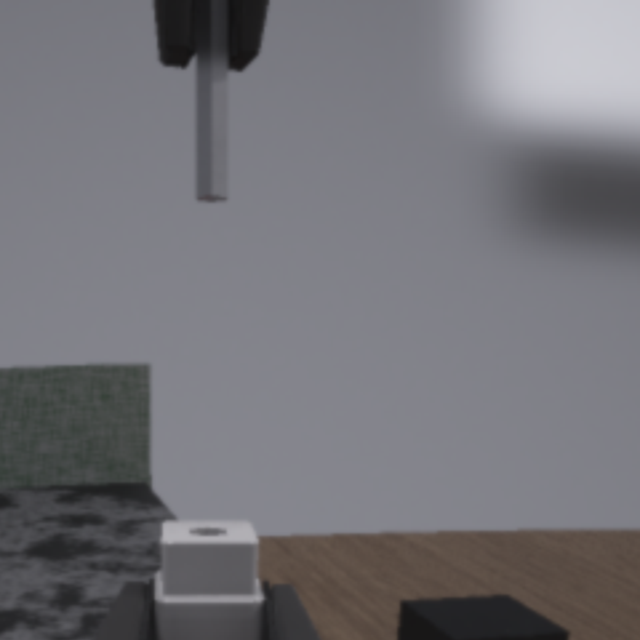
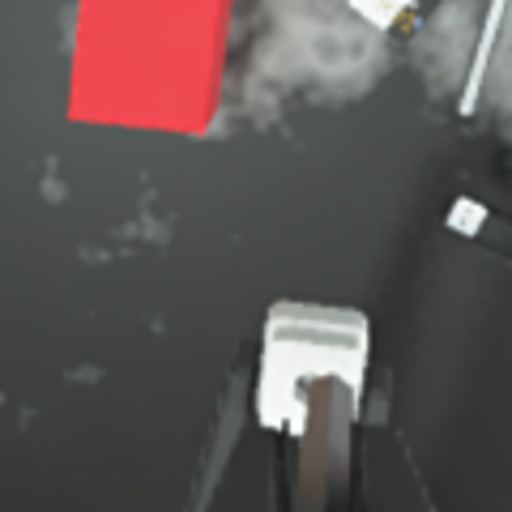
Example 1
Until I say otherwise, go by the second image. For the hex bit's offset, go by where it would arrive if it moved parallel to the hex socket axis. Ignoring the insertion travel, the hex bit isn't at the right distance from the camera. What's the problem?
It's too close to the camera.
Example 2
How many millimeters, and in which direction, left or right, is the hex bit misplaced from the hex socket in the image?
3.3 mm, right
